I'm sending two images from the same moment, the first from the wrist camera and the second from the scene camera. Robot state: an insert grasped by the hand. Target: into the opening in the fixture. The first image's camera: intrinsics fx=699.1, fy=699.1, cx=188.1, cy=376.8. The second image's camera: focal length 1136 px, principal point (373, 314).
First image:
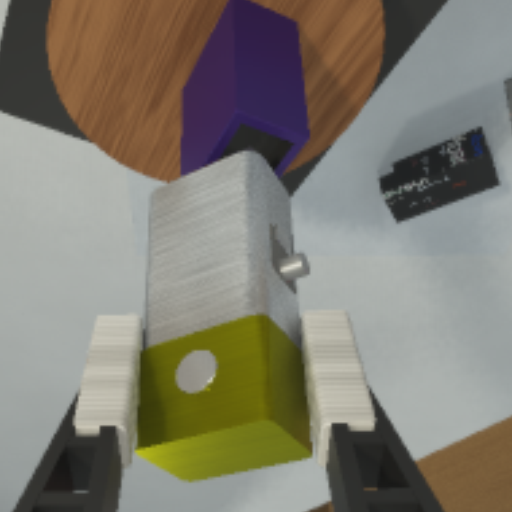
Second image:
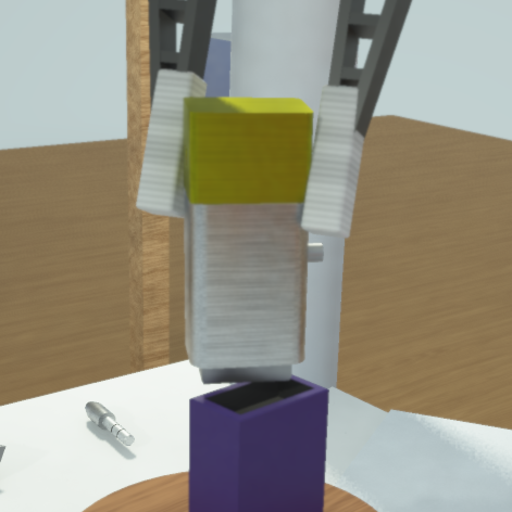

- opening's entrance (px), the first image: (241, 173)
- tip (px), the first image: (219, 178)
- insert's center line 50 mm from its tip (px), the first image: (222, 349)
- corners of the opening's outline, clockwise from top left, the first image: (241, 123), (294, 143), (241, 215), (192, 199)
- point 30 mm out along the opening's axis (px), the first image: (244, 264)
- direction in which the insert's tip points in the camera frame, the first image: [0.01, -0.88, 0.47]
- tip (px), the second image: (244, 374)
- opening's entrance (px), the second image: (260, 393)
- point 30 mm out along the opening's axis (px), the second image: (263, 288)
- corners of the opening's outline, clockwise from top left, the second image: (203, 398), (278, 373), (315, 388), (240, 415)
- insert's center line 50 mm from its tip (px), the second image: (246, 198)
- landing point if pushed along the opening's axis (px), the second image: (243, 387)
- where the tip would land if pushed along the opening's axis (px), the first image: (219, 167)

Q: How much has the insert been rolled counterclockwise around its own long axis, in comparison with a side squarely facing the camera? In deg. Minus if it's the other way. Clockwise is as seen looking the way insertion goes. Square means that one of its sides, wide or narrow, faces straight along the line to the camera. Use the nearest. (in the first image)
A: 28

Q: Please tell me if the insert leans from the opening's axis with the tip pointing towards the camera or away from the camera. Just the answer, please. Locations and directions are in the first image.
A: towards

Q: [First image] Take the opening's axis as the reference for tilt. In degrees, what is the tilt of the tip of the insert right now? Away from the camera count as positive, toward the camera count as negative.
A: -2°

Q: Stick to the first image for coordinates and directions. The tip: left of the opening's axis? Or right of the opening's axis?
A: left

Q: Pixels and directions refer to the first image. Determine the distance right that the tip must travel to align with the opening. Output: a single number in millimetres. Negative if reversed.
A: 6

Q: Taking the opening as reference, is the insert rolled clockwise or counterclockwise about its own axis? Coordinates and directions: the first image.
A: clockwise

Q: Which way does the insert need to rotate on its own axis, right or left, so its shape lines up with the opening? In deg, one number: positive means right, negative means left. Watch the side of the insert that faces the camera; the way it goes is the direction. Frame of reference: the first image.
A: -35

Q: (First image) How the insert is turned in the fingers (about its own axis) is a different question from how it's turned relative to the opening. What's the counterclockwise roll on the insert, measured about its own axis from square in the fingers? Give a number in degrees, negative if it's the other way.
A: 29

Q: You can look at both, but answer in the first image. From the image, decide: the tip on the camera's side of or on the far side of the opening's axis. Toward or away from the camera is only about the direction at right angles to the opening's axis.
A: camera's side

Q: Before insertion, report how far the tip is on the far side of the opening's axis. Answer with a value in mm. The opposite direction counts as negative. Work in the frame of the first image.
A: -2

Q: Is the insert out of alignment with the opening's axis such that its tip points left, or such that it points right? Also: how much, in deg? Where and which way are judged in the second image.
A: right, 1°
